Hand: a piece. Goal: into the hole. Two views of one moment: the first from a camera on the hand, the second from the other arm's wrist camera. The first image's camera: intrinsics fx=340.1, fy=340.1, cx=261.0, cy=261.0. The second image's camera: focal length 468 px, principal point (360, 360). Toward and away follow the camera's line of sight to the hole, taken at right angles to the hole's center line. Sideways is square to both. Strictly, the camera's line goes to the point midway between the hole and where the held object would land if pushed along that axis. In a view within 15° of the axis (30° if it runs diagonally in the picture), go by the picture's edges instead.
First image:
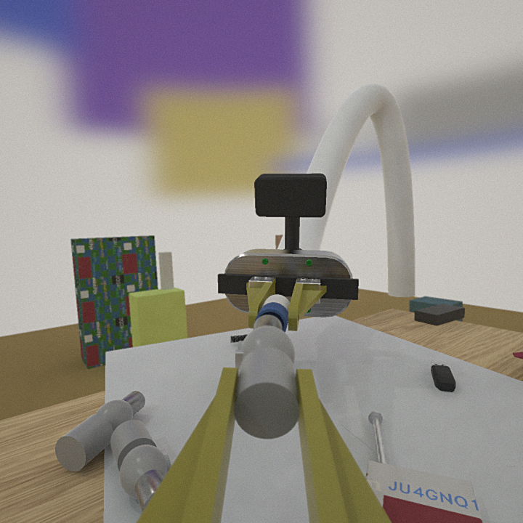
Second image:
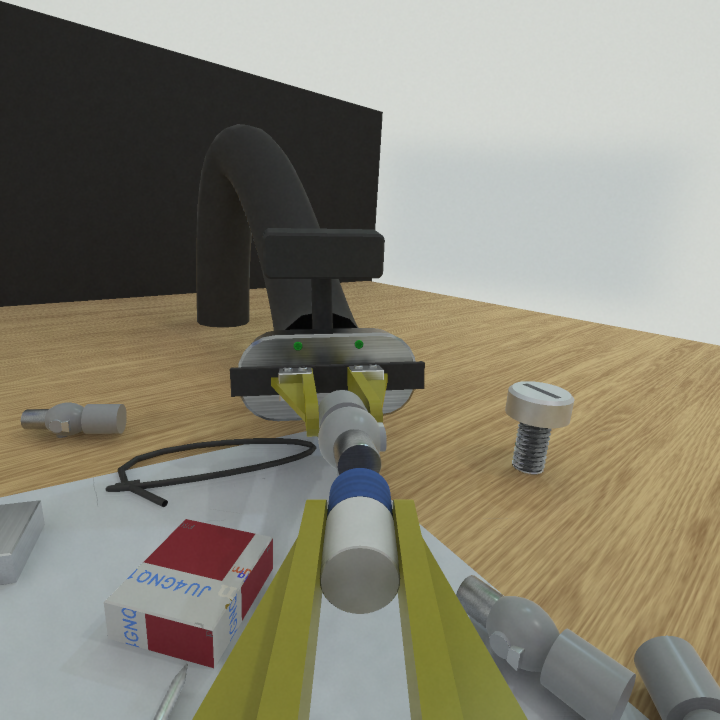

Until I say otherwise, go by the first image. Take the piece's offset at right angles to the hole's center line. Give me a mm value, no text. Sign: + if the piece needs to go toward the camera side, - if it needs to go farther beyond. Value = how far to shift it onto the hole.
-2.5
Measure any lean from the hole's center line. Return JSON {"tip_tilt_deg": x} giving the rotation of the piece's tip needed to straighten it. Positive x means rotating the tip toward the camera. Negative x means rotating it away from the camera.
{"tip_tilt_deg": -3}
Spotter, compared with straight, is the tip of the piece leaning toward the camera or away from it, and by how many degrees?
Toward the camera, 3°
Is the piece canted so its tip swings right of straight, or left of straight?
Left
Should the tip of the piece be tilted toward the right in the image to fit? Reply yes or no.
yes
